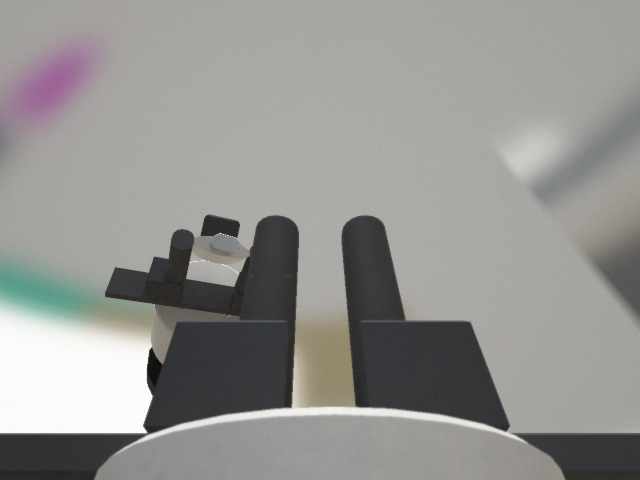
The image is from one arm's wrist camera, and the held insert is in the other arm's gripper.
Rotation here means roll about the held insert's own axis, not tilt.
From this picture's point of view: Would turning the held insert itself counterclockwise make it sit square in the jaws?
Yes
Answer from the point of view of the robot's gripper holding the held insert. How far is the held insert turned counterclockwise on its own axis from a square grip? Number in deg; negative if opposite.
4
